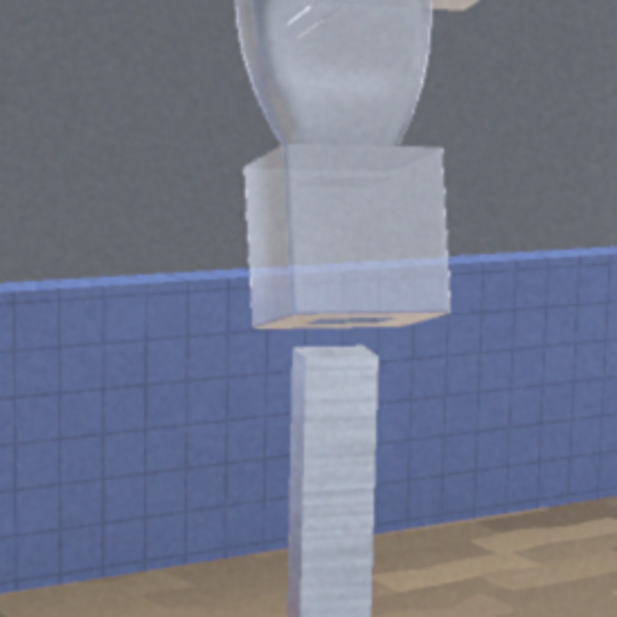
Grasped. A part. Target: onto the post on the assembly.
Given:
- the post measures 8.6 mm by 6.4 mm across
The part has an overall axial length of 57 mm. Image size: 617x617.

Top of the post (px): (335, 351)
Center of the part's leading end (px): (350, 320)
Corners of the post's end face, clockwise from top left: (292, 347), (363, 346), (378, 356), (305, 358)
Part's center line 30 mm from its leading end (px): (337, 67)
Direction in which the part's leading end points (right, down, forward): [0.06, 1.00, -0.04]
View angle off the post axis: 79°
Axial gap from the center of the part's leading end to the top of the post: 3.7 mm
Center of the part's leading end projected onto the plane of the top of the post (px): (350, 351)
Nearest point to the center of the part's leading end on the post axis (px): (335, 321)
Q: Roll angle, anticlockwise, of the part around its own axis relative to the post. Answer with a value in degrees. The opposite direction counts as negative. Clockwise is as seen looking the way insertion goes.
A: +4
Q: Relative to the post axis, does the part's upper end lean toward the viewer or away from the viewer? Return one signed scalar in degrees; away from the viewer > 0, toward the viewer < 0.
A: +15
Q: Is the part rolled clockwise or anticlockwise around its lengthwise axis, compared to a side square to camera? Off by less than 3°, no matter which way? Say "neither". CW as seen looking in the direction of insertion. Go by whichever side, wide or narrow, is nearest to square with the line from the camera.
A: Anticlockwise
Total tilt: 16°
